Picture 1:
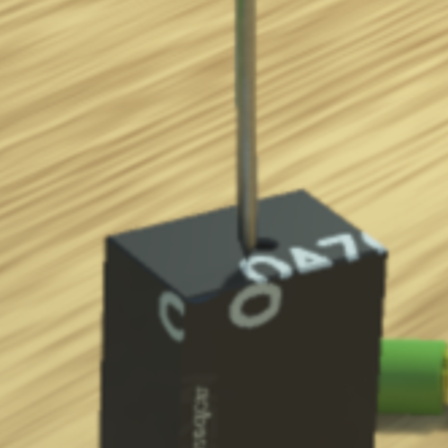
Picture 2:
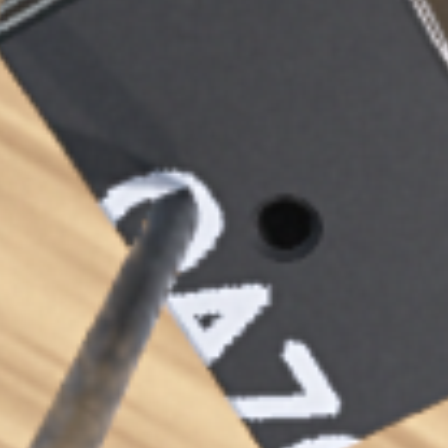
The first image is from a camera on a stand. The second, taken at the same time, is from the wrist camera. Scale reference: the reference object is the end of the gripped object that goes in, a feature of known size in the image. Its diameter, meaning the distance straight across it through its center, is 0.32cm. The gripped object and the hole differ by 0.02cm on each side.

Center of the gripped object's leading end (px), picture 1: (247, 261)
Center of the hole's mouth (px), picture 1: (263, 244)
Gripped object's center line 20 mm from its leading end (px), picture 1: (246, 153)
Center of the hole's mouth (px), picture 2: (284, 228)
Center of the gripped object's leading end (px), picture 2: (188, 189)
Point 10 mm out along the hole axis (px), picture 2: (285, 297)
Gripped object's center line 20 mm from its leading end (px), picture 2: (129, 313)
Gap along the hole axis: 0 mm
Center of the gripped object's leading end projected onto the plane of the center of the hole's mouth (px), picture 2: (188, 188)
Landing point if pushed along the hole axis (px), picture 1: (247, 262)
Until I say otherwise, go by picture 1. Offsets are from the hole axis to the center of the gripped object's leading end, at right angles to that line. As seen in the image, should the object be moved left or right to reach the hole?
Right
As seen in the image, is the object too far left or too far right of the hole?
Too far left
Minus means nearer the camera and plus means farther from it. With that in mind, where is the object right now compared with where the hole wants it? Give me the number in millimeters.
-6 mm
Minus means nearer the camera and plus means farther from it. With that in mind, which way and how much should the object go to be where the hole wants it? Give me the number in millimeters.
+6 mm
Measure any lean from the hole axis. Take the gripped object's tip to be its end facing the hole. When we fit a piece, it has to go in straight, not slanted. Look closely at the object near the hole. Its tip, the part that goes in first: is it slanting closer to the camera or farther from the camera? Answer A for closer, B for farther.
B
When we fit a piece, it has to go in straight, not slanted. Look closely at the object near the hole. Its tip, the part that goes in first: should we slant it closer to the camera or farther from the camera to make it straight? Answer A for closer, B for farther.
A
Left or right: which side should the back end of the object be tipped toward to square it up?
Right
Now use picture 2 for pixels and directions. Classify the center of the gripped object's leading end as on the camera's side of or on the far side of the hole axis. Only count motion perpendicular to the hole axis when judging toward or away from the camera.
Camera's side
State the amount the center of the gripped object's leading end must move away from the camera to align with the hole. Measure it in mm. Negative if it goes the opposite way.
+3
